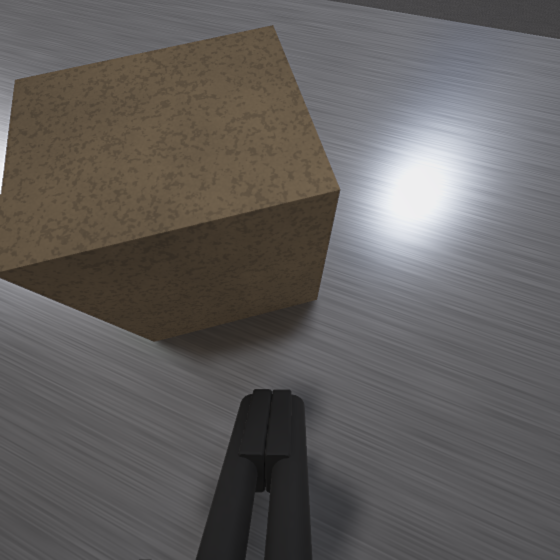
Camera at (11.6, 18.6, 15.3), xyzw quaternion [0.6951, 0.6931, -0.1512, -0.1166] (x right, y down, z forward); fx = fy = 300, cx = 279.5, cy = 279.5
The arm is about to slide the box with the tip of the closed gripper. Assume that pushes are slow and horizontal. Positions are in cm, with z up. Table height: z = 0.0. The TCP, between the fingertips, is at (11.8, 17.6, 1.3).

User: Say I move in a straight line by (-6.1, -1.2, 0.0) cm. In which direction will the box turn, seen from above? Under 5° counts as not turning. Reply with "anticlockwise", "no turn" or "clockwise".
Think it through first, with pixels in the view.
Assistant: The push goes from (272, 404) to (251, 275).
In the view, it goes mostly up.
The center of mass is at (201, 215). Projected to the push's height, it's at (219, 250).
The push's line passes right of the center of mass.
Pushing up, right of the center of mass, turns it counterclockwise.
Answer: anticlockwise

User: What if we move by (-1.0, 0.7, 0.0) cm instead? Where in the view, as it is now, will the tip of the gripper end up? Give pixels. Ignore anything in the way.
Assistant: (289, 379)
